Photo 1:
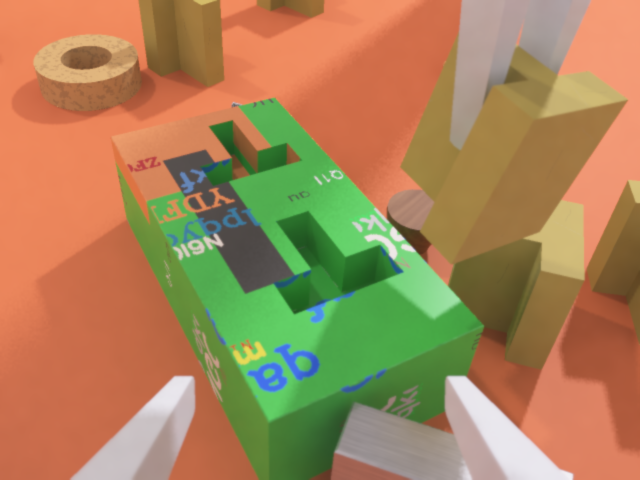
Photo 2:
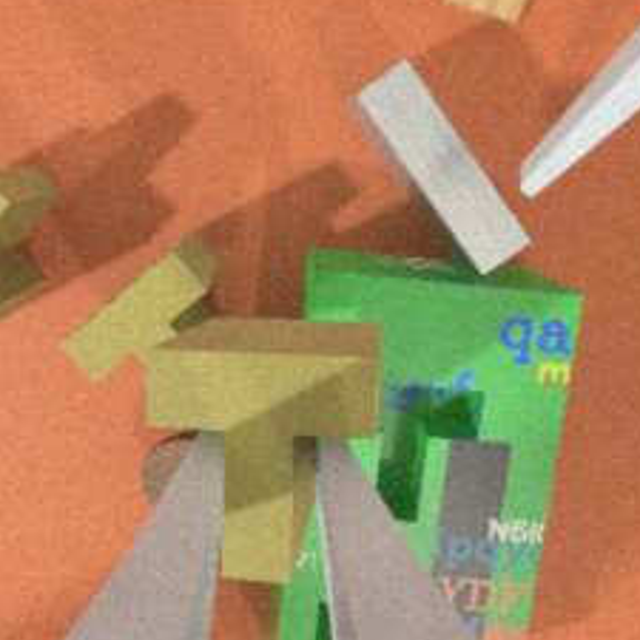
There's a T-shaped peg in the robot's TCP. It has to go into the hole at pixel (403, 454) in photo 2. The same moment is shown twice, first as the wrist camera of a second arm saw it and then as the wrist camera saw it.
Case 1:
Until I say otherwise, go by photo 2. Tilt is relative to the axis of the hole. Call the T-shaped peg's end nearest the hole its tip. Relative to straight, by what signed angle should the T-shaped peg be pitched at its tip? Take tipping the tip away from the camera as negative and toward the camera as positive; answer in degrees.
+9°
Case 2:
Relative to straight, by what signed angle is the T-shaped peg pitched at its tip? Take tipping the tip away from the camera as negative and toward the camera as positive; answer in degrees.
-9°
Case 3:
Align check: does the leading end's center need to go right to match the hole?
yes
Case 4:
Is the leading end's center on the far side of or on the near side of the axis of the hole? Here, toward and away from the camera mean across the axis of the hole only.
near side
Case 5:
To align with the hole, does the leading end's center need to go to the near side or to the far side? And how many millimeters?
far side, 31.2 mm
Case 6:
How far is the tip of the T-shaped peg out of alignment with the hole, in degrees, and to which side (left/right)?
7 degrees, right
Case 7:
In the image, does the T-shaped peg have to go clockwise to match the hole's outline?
Yes.
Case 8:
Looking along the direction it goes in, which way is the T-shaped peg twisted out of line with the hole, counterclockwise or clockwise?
It's twisted 5° counterclockwise out of line.
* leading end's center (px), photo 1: (453, 203)
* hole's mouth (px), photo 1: (320, 252)
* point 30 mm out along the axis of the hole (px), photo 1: (325, 177)
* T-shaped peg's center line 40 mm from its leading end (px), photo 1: (515, 86)
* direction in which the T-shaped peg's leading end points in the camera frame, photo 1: [-0.26, 0.70, 0.66]
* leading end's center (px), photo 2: (295, 402)
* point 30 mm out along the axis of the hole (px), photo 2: (427, 510)
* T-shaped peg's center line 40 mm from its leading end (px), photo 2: (264, 456)
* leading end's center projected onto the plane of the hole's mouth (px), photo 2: (292, 369)
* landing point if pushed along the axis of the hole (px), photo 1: (439, 262)
